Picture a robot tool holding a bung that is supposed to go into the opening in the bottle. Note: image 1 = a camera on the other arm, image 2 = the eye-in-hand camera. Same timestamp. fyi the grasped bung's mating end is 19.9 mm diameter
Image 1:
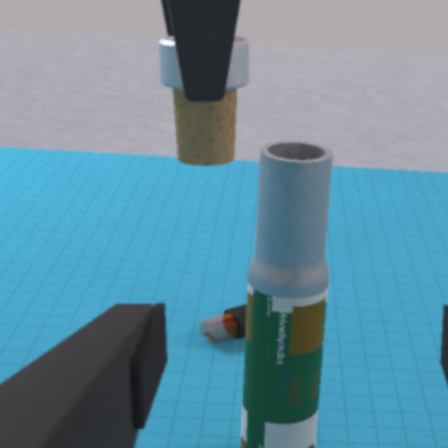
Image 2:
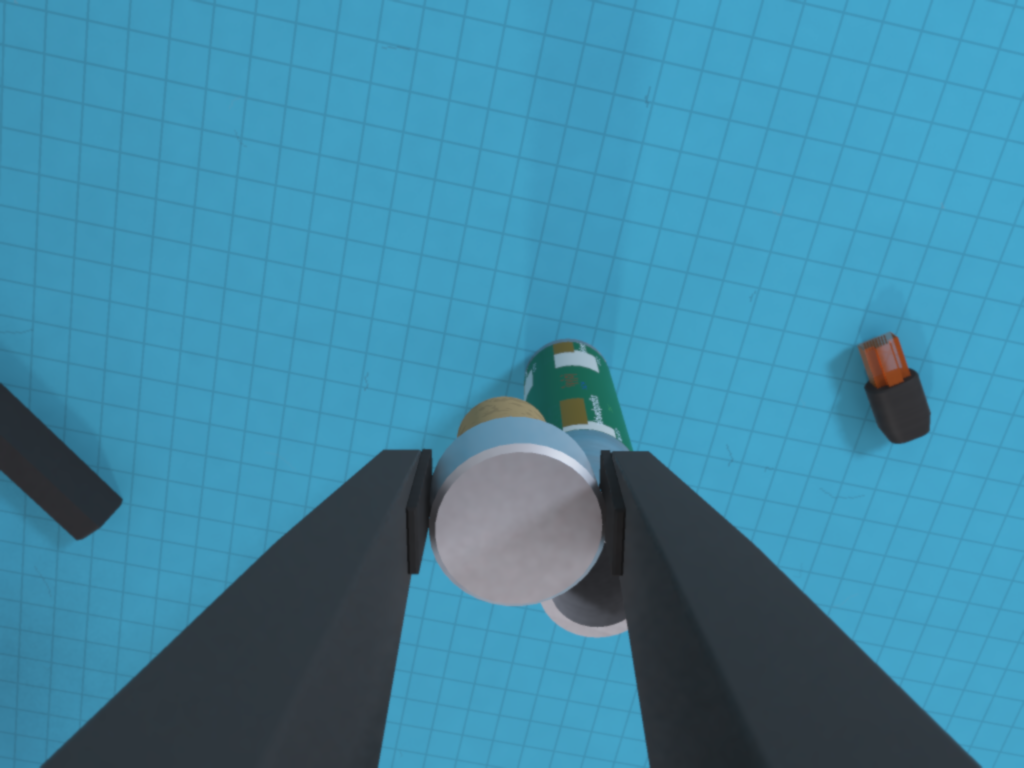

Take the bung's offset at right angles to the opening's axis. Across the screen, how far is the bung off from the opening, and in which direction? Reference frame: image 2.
16.9 mm to the left
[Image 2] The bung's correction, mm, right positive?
16.9 mm
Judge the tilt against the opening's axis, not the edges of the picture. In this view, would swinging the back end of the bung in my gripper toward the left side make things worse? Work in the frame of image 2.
No
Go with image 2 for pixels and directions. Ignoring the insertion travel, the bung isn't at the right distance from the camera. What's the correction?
Move it farther from the camera.
